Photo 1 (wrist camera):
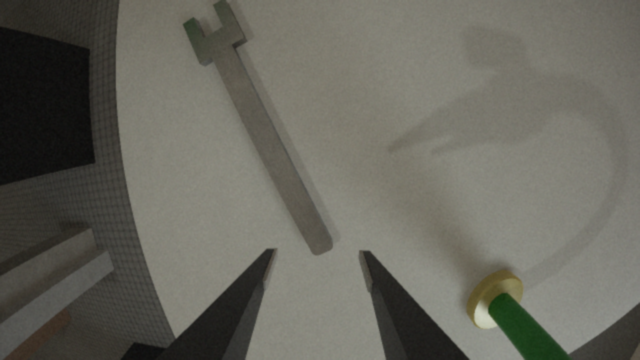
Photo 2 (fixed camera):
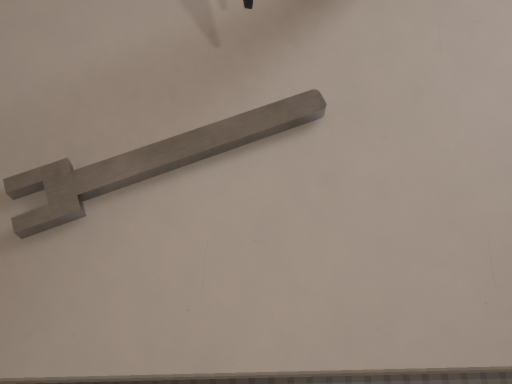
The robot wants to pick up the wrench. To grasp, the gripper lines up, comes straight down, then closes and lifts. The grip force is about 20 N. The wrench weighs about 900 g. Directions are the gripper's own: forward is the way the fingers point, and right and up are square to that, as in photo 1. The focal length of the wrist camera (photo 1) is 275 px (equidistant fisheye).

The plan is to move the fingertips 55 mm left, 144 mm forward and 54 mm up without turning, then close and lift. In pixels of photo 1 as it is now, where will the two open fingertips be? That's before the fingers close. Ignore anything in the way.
[246, 138] and [286, 138]

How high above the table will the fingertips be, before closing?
5 mm

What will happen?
It swings in the fingers, since they grip too far from its center of mass.

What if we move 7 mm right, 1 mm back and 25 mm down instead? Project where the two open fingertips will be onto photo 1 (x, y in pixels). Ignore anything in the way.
[291, 293] and [367, 294]

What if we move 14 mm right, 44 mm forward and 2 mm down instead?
[309, 227] and [371, 228]

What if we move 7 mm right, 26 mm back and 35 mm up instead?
[283, 201] and [389, 203]
